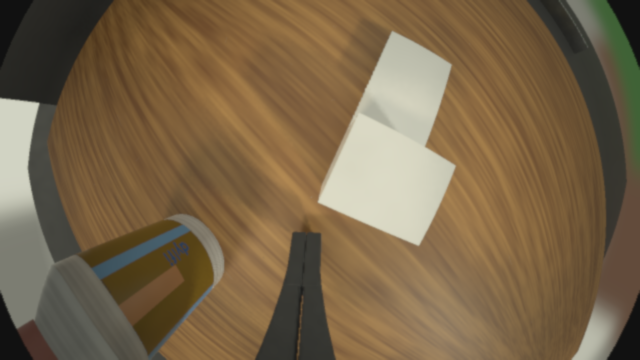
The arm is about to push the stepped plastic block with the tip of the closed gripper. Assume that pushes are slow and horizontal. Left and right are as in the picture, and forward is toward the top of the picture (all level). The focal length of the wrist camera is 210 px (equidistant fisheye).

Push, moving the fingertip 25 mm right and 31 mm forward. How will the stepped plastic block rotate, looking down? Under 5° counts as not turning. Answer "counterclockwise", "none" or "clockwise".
none

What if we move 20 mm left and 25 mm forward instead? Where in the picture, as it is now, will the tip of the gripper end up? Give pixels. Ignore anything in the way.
[269, 191]

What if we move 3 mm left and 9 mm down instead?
[303, 233]
